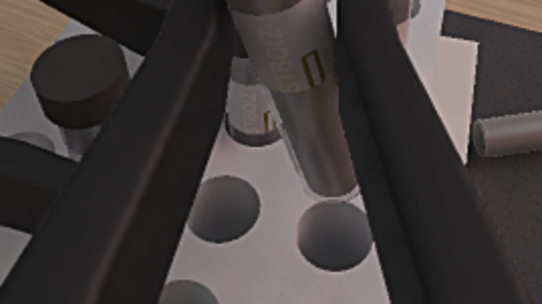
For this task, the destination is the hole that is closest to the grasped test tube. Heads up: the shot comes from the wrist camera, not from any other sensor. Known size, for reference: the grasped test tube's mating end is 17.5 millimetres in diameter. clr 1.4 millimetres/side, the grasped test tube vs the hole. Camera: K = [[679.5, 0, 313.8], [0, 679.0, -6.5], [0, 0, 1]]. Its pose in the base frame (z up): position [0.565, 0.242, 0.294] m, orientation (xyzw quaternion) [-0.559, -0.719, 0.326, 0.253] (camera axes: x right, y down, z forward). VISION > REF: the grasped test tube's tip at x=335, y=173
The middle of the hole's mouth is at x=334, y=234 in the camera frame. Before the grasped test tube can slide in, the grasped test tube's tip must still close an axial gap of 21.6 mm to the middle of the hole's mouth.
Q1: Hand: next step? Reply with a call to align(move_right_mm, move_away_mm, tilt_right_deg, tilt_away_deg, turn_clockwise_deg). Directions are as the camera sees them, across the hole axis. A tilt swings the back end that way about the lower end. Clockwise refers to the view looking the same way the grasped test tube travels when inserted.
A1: align(0.2, -3.6, 12, 2, 0)
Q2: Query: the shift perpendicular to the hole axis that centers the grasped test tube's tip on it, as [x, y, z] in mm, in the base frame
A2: [3.5, 0.9, 0.0]
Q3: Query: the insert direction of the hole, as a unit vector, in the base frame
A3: [0.00, 0.00, -1.00]
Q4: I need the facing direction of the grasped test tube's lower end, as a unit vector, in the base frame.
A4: [-0.07, 0.20, -0.98]
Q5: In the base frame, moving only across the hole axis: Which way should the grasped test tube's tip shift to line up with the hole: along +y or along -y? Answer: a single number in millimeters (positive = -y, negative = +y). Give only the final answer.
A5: -0.9
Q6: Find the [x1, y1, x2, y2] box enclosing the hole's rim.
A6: [295, 199, 373, 271]
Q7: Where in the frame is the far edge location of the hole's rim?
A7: x=335, y=199
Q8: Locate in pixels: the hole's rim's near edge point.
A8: x=333, y=271
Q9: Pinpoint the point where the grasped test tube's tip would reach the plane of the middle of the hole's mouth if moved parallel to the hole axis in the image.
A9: x=334, y=221
